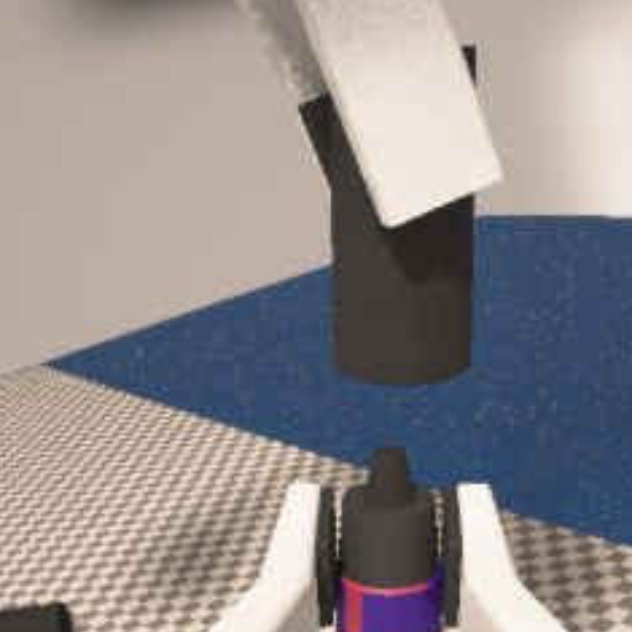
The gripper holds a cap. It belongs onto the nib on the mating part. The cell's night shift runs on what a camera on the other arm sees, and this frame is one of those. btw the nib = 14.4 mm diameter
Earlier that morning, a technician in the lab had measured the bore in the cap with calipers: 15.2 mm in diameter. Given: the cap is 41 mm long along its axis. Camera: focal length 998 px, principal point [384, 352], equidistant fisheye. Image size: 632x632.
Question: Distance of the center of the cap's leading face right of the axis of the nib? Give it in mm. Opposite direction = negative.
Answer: 1.7

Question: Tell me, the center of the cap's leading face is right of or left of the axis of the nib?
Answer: Right
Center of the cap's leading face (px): [401, 364]
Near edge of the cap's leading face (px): [402, 386]
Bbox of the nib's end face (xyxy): [373, 445, 404, 456]
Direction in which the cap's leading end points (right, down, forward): [0.00, 0.96, 0.29]
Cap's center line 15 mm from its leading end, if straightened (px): [402, 251]
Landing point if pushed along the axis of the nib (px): [401, 449]
